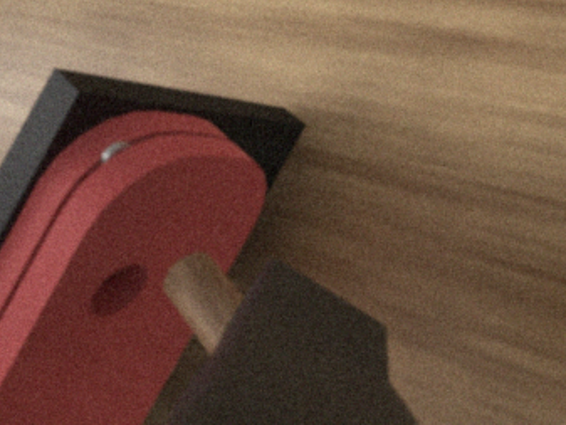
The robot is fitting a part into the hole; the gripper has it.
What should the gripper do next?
Swing the part's rear end 3° to the right and 4° away from the viewer, pivoting on its tip. Move the part 9.1 mm to the left and 7.3 mm away from the viewer. Then slide it straight in.
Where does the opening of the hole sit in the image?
(120, 290)
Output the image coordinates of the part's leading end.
(184, 269)
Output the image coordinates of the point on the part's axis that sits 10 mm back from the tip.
(216, 310)
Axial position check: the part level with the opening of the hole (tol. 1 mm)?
no
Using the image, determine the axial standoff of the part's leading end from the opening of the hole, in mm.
10.2
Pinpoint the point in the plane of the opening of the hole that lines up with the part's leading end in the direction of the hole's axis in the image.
(150, 232)
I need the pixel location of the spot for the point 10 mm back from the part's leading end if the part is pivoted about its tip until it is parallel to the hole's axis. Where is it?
(220, 309)
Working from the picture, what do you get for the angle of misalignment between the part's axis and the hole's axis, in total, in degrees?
5
